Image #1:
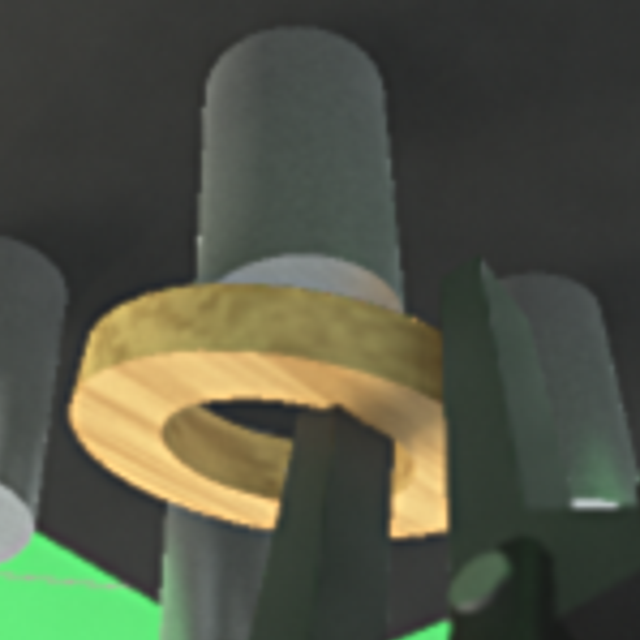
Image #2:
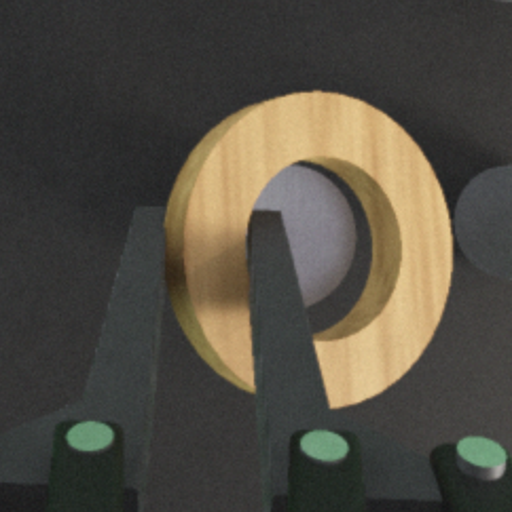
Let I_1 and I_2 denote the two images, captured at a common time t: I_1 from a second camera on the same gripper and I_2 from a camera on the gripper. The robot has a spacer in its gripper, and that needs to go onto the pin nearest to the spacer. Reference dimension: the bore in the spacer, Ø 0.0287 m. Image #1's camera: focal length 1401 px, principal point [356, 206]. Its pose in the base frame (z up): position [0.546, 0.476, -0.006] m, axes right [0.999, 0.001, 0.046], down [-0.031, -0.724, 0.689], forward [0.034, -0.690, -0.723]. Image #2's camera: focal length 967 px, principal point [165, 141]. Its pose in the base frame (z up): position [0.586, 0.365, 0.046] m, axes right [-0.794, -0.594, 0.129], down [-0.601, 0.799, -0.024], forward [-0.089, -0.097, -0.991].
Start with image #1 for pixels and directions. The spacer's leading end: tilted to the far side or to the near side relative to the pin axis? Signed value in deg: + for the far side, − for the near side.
-13
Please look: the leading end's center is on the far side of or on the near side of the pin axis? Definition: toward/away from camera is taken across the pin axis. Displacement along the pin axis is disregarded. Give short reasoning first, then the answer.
Image #1: leading end at [299, 392], pin at [300, 329]
Image #2: leading end at [299, 247], pin at [285, 237]
Let g be the gap along the axis, d the offset away from image #1's camera, and s the offset to the right in image #1
s ≈ -0.2 mm
In image #1 it looks 7.2 mm out along the axis: 0.75 g + 0.66 d = 7.2
In image #2 it looks 0.9 mm across the axis (down is positive): -0.93 d - 0.36 s = 0.9
Solving: g = 10.4 mm, d = -0.9 mm
So: Near side
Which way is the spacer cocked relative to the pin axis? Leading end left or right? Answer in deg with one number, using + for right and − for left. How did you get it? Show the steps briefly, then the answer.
Leading end at [299, 392]
10 mm back along its center line: [284, 473]
If it were straight, that would be at [301, 464]
The difference has a component of 16.5 px left
At about 9.13 px/mm, that's 16.5 / 9.13 = 1.8 mm
Its rear end leans asin(1.8 / 10) = 10° that way, so its leading end points right
So: 10
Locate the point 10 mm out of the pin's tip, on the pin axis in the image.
[301, 394]
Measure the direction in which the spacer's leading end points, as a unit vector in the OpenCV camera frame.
[0.14, -0.83, 0.54]
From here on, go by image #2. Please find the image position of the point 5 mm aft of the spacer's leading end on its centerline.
[316, 247]
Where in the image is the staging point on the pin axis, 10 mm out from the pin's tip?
[301, 241]
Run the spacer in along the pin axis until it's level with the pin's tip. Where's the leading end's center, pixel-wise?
[283, 242]
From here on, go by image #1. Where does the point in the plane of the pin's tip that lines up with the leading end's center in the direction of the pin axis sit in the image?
[298, 324]
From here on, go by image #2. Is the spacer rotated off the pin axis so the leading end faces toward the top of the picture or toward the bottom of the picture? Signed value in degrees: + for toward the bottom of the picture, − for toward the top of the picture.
9
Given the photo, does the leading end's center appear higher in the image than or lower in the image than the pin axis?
Lower
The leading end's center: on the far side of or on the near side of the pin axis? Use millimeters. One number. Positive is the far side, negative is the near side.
-0.1
